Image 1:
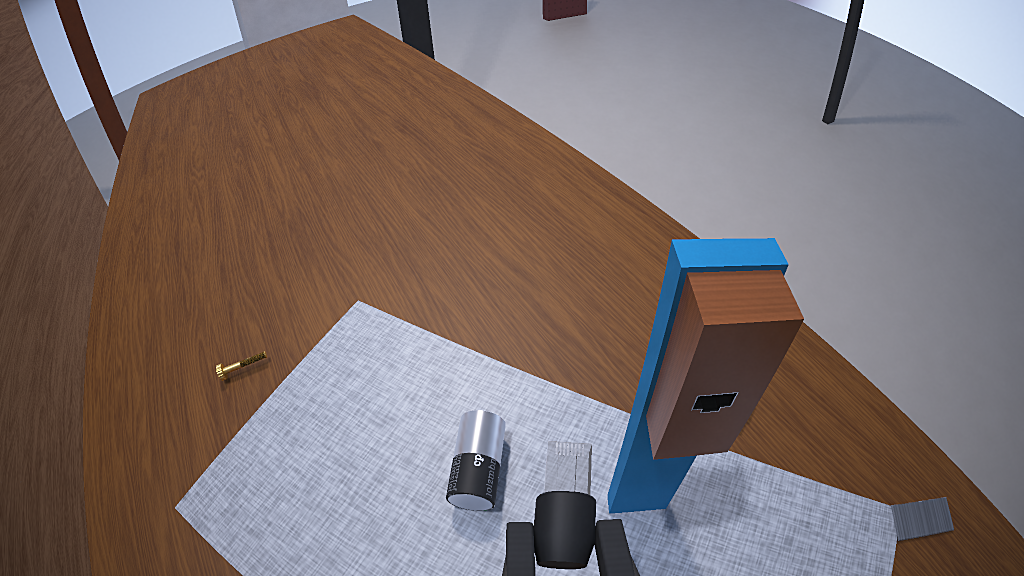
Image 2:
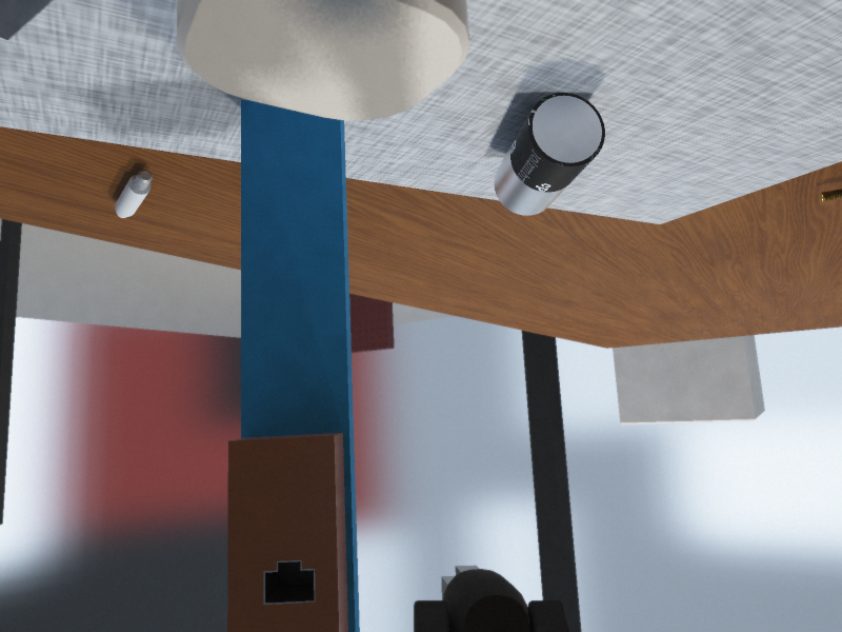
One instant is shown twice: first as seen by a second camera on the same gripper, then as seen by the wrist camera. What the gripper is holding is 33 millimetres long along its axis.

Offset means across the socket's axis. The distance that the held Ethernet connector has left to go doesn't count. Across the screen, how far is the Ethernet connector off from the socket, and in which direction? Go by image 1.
42.6 mm to the left
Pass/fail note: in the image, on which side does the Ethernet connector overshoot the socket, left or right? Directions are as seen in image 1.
Left
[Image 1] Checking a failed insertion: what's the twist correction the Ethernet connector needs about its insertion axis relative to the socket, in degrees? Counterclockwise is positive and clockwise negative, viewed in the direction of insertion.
3°
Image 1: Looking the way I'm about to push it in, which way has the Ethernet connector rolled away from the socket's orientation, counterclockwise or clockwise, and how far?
Clockwise, 3°.
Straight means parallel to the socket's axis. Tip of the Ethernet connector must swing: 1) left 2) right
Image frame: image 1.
1
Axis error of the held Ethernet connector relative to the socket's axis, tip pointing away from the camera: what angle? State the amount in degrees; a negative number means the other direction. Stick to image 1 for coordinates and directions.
-3
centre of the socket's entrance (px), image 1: (714, 401)
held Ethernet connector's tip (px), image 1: (569, 446)
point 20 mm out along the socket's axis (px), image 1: (729, 462)
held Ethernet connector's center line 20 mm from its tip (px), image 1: (565, 517)
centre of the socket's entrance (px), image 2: (289, 586)
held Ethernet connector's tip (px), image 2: (466, 590)
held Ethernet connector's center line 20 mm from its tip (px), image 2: (483, 612)
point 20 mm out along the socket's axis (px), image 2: (269, 613)
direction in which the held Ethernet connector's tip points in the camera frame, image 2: [-0.10, 0.24, 0.97]
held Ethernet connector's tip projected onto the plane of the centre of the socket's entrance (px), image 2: (462, 577)
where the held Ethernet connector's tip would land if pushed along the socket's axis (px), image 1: (566, 411)
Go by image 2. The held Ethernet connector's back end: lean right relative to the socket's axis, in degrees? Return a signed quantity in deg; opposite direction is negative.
4
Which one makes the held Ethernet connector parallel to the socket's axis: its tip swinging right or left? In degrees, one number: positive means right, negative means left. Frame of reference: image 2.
4
